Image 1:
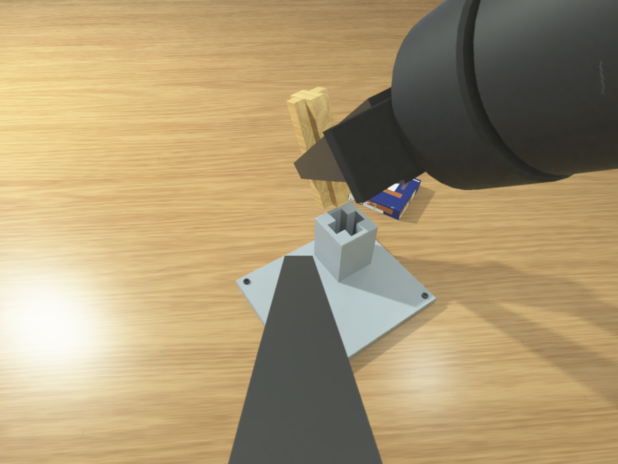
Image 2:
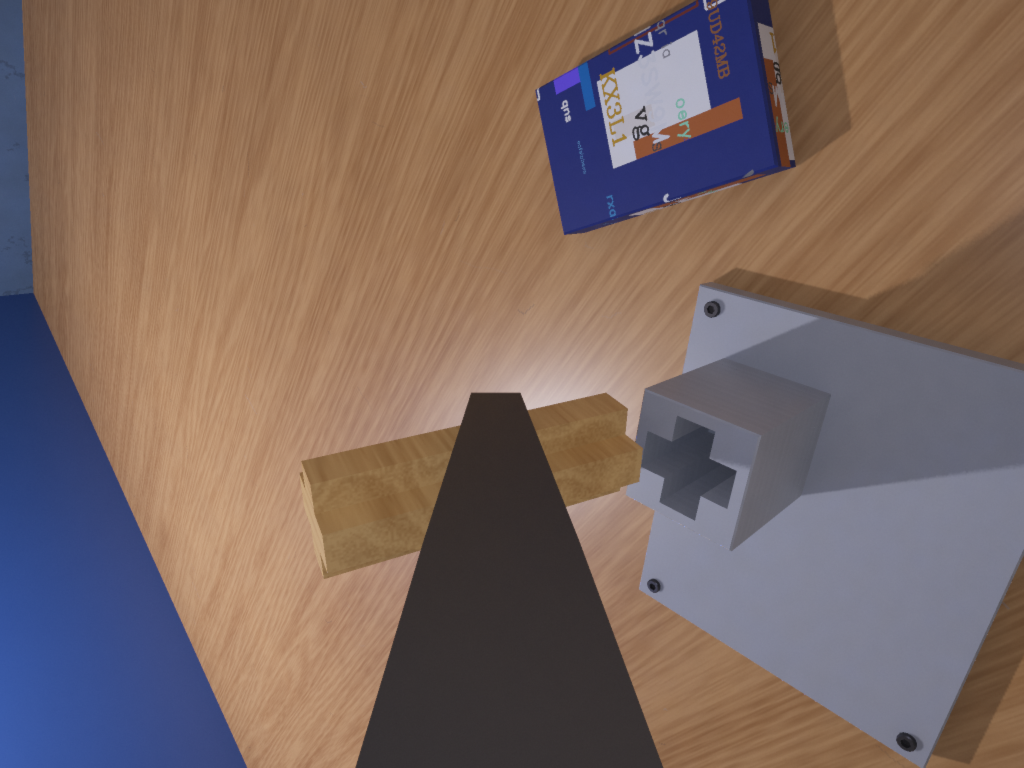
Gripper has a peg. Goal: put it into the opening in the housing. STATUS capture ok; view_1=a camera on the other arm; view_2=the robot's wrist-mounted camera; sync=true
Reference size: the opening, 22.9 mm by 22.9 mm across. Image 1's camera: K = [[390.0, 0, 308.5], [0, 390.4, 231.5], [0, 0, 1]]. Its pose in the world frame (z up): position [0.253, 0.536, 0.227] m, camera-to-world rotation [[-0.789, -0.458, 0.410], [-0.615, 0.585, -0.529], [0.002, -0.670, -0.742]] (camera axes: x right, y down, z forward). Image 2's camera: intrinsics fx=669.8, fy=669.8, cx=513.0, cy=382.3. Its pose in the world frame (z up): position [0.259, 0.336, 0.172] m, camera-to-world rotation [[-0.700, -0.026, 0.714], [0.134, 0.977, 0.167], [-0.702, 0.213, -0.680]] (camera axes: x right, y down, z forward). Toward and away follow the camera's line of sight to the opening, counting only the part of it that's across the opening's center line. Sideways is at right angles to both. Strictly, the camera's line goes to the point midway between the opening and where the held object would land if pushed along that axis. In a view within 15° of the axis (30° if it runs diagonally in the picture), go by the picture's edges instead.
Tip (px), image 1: [333, 199]
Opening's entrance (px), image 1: [346, 222]
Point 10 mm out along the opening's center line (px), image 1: [347, 210]
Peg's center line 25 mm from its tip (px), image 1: [324, 165]
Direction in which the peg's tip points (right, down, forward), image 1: [0.26, 0.79, 0.56]
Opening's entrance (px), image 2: [686, 468]
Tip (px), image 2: [613, 442]
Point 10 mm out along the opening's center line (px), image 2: [661, 482]
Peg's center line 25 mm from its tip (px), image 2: [517, 467]
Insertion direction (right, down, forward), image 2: [0.70, -0.21, 0.68]
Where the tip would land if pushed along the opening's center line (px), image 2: [629, 434]
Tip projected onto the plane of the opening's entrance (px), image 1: [333, 206]
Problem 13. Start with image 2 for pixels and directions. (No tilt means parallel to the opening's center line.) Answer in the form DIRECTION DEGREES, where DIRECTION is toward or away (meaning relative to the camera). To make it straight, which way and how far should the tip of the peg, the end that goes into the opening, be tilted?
away 17
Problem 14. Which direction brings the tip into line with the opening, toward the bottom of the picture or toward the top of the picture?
Down
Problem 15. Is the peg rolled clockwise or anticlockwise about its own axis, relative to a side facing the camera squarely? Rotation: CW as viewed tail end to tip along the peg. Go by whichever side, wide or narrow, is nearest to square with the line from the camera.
Clockwise
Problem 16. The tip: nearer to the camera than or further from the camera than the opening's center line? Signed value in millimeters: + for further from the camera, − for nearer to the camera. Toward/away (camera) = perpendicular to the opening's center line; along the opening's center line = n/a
10.1
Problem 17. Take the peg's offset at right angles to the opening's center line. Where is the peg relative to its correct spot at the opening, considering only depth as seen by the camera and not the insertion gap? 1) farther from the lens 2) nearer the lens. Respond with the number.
1
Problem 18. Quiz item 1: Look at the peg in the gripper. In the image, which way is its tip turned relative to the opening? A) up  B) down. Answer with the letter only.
B
